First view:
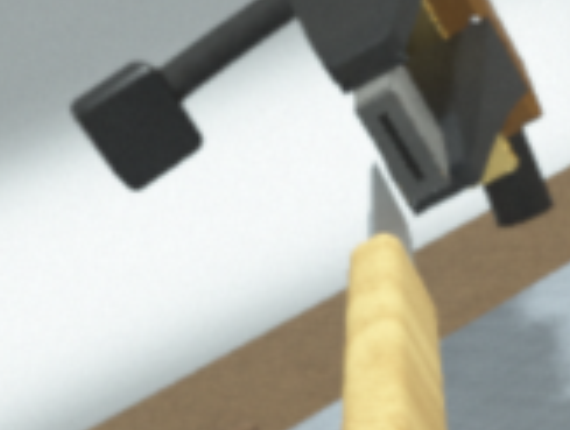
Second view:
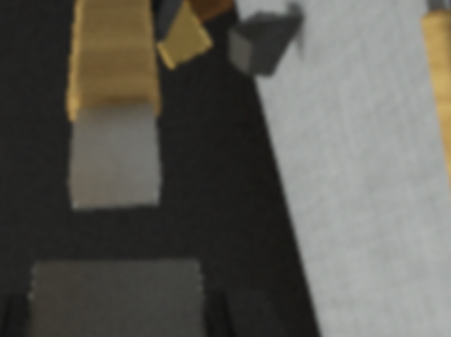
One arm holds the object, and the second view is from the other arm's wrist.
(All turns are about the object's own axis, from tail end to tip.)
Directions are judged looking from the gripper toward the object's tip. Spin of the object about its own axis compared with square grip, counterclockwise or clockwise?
Counterclockwise
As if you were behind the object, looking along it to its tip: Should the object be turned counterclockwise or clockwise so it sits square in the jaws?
Clockwise
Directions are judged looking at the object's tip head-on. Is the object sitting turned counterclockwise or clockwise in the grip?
Clockwise
